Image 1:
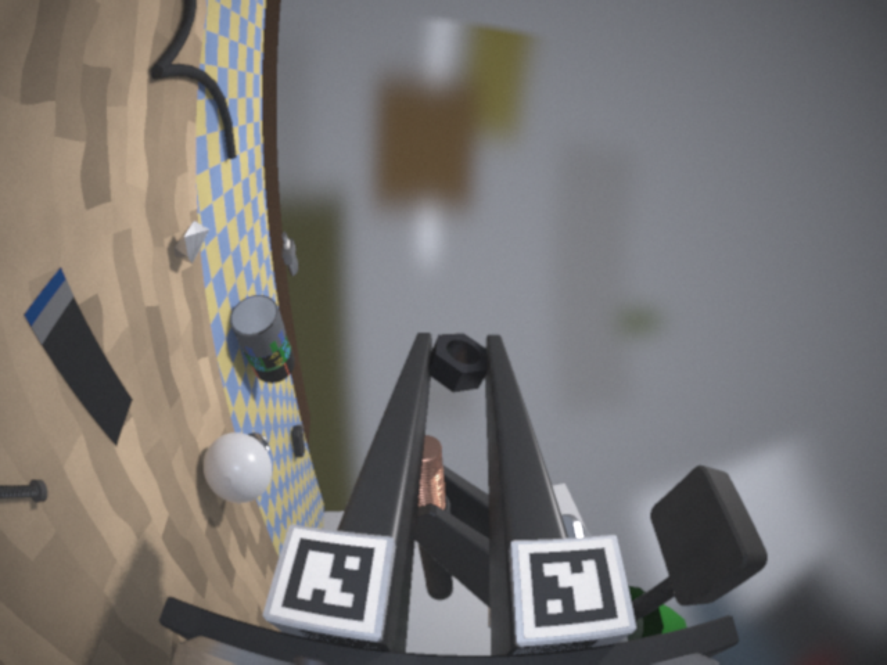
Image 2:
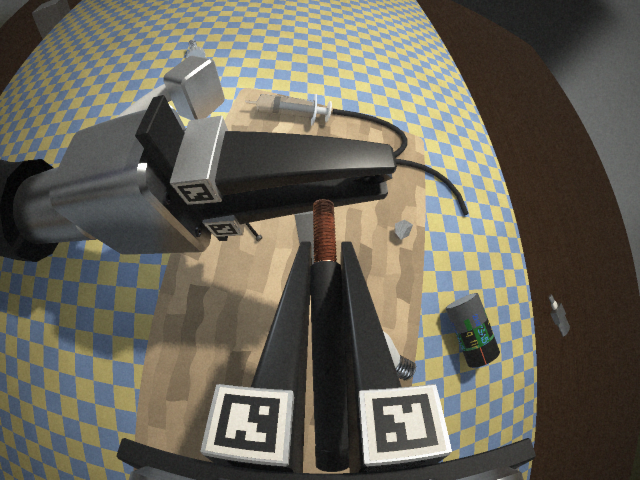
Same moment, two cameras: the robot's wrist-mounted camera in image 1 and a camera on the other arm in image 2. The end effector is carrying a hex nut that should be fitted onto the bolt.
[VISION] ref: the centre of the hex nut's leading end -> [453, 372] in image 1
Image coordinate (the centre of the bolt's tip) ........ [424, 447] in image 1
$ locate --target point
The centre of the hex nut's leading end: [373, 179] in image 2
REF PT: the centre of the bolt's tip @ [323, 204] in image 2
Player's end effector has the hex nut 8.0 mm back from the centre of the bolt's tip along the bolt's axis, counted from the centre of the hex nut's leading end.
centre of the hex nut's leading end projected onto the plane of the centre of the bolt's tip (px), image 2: [375, 194]
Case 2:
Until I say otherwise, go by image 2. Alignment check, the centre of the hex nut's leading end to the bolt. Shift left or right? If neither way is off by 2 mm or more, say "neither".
left
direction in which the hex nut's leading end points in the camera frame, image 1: [-0.33, 0.75, 0.57]
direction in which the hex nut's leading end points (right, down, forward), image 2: [0.09, 0.99, -0.06]
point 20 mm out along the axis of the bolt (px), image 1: [418, 392]
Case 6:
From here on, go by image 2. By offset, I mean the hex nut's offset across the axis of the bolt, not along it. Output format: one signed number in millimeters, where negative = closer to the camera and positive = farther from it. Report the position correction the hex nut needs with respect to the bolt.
4.9
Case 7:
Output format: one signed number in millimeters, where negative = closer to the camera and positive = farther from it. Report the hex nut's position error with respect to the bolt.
-4.9
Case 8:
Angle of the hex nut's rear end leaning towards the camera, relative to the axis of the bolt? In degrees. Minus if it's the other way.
20
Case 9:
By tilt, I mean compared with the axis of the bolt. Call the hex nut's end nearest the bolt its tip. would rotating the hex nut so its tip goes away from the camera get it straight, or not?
no
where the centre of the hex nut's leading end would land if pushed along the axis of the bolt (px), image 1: [453, 391]
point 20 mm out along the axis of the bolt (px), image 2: [322, 170]
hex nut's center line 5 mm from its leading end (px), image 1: [459, 360]
